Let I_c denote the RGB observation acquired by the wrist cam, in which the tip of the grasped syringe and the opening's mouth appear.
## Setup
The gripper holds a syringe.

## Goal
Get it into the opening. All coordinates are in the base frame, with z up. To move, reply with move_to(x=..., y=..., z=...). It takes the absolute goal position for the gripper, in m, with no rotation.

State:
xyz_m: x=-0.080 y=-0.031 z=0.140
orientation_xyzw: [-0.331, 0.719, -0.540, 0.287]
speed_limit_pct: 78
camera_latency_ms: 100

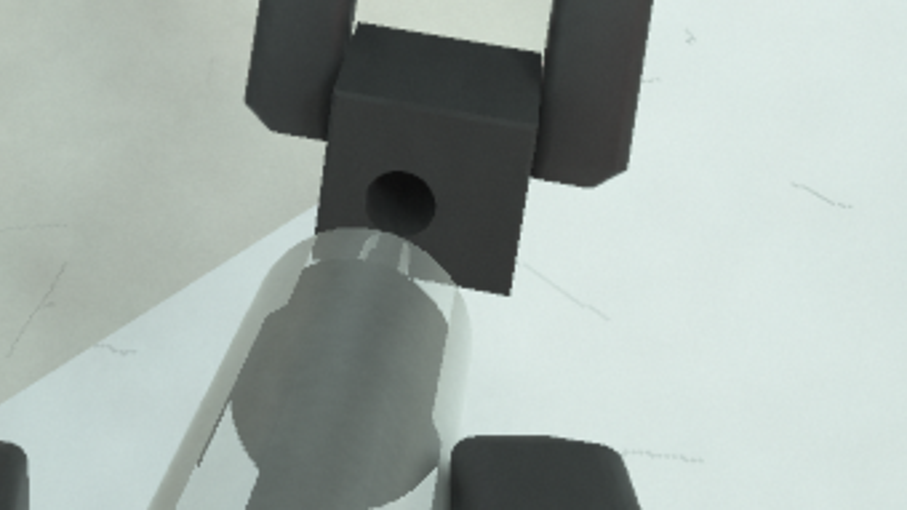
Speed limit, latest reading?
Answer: 78%
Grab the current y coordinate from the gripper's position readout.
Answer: -0.031
